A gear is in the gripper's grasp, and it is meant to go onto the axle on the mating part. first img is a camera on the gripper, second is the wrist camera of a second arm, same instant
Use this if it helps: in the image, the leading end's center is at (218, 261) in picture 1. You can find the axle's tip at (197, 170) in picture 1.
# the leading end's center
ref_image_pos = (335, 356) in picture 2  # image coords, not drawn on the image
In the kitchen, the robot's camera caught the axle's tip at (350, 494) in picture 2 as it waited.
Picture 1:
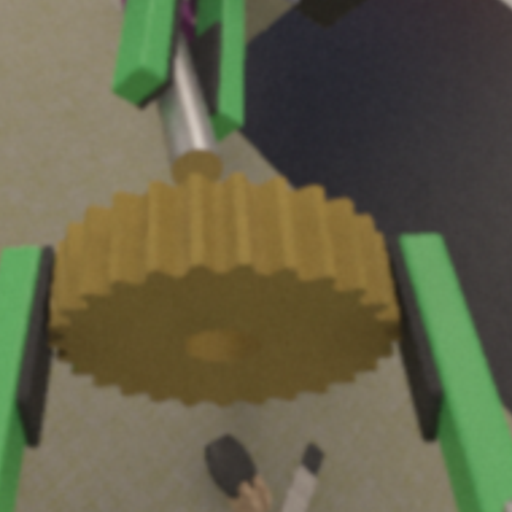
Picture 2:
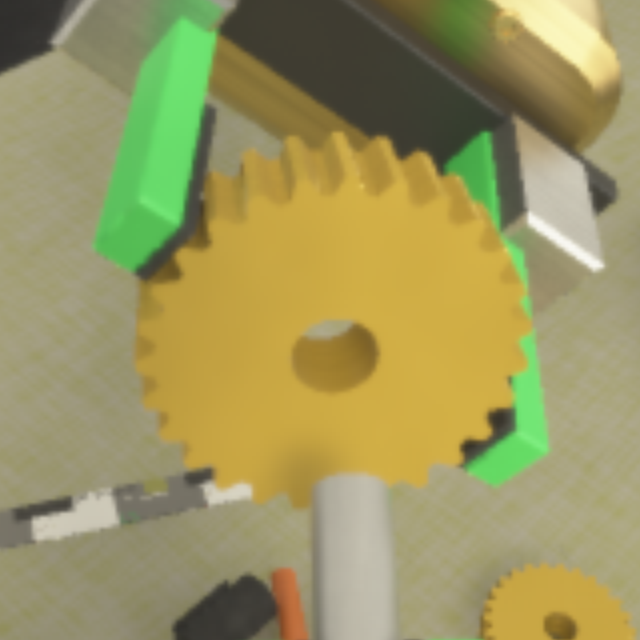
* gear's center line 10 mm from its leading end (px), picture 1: (221, 331)
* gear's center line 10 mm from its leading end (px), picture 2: (324, 312)
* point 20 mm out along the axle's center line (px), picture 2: (343, 343)
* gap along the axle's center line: 19.0 mm
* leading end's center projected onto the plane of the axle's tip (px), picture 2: (341, 500)
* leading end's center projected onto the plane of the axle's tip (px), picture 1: (197, 178)
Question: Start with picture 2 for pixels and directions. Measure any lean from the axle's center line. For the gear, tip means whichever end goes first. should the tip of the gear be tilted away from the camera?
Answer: yes
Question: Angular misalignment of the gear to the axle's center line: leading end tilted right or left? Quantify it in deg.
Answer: right, 6 degrees
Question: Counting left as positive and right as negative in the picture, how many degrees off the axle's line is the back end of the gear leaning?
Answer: 6°
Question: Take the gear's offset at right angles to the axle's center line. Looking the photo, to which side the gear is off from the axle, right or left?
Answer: Left
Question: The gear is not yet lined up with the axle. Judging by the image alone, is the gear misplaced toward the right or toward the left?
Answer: Toward the left
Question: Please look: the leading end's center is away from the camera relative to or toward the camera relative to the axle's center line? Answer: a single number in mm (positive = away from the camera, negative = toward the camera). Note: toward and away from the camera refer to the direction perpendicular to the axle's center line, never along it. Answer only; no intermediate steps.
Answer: 1.3
